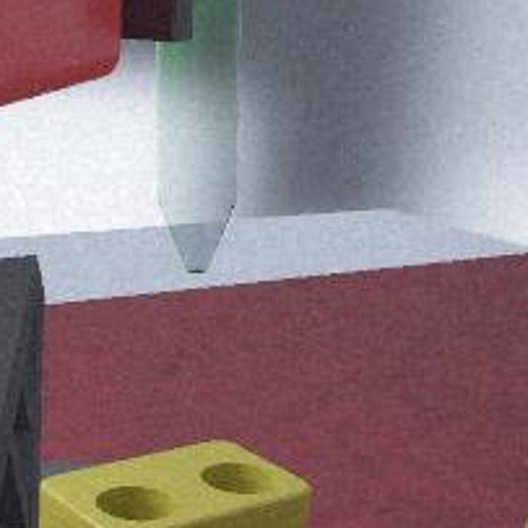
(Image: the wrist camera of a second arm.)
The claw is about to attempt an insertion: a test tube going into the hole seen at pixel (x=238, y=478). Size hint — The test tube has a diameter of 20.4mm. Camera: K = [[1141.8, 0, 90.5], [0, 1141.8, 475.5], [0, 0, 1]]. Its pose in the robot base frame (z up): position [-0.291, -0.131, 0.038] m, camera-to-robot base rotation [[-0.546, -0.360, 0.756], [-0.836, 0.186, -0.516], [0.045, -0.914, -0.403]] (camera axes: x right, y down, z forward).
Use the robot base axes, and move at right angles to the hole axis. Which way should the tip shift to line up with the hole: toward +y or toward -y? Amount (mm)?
7.5 mm -y
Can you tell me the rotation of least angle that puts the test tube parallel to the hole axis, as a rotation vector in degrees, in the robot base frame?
[1, -6, 0]
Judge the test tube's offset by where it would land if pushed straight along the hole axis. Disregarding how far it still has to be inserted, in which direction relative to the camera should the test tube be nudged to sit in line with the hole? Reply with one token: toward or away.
toward
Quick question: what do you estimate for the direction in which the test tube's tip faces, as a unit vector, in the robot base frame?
[-0.10, -0.02, -0.99]
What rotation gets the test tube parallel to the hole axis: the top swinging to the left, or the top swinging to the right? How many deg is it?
4 degrees right
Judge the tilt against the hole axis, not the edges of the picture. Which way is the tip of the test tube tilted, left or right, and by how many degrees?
Right, 4 degrees
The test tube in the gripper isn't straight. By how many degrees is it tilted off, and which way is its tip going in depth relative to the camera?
4°, tip toward the camera
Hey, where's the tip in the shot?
(196, 271)
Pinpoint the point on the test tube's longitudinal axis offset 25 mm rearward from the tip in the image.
(197, 173)
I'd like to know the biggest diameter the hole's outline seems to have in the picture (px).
77
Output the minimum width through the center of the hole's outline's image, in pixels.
30
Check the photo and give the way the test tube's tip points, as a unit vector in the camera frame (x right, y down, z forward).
[0.02, 0.94, 0.33]
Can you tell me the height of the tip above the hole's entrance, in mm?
54.4
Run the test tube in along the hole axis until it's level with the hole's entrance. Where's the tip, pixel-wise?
(180, 461)
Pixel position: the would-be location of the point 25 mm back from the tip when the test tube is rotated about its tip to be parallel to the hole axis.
(204, 174)
